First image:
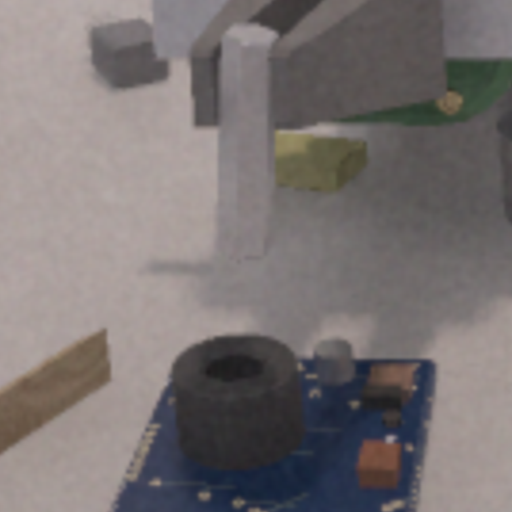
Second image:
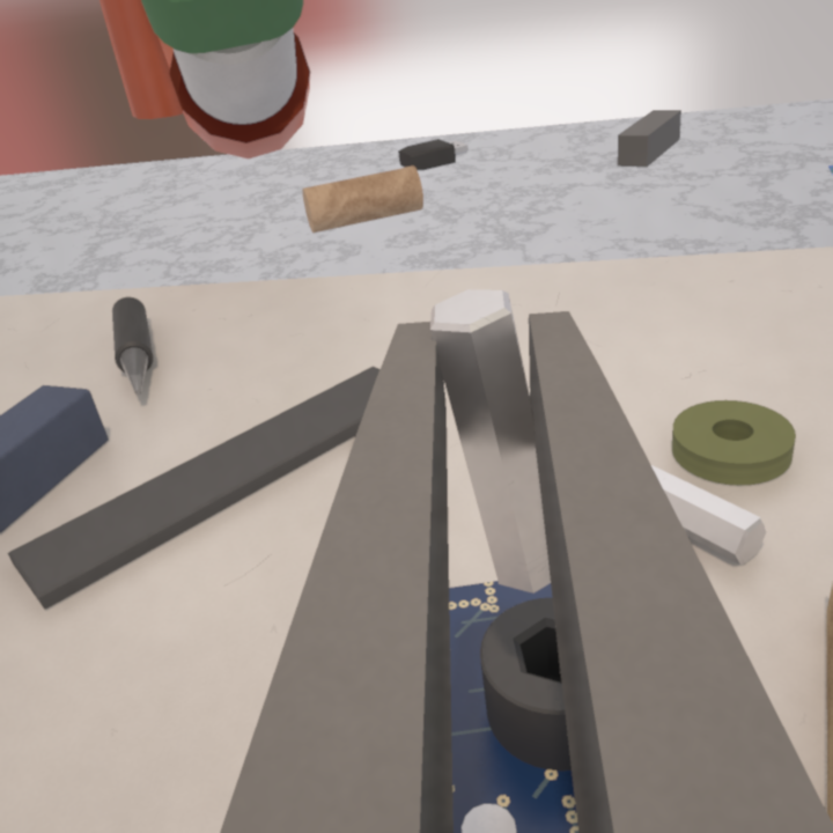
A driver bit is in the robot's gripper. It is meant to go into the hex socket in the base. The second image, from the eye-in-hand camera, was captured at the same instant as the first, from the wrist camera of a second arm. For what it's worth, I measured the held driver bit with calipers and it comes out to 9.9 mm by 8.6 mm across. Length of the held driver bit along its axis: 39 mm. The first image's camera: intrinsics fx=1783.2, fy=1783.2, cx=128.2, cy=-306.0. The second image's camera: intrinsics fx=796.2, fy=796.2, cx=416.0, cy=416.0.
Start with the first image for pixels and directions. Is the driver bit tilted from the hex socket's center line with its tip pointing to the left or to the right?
left

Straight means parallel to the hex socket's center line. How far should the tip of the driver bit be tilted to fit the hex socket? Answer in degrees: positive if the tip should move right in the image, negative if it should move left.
+7°

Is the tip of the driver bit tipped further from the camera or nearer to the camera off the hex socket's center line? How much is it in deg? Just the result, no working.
1° further

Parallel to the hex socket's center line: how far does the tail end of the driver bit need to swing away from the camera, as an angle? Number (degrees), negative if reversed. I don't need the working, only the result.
1

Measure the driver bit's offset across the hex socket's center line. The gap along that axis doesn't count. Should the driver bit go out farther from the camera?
No

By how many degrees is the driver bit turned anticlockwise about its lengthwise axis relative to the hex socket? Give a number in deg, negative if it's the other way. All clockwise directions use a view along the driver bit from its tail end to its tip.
-7

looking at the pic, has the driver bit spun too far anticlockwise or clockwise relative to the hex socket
clockwise

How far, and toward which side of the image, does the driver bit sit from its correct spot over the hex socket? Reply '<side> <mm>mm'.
right 3.7mm

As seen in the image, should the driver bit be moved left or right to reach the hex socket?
Left
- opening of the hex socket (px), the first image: (233, 363)
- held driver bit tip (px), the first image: (243, 250)
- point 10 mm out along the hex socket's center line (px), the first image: (228, 308)
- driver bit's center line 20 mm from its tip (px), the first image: (247, 138)
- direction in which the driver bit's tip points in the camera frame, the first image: [-0.02, 0.99, 0.15]
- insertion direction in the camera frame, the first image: [0.11, 0.99, 0.12]
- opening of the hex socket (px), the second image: (554, 649)
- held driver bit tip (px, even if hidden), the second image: (531, 568)
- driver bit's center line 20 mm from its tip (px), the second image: (502, 446)
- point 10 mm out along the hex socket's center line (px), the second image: (552, 600)
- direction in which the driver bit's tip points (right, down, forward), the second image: [0.24, 0.82, 0.52]
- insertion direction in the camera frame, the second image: [0.12, 0.84, 0.52]
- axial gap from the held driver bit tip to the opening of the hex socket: 19.1 mm
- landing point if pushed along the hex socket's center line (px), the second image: (537, 667)
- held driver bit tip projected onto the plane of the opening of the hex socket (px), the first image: (254, 355)

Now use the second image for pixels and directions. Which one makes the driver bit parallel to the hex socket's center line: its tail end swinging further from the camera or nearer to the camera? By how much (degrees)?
1° further
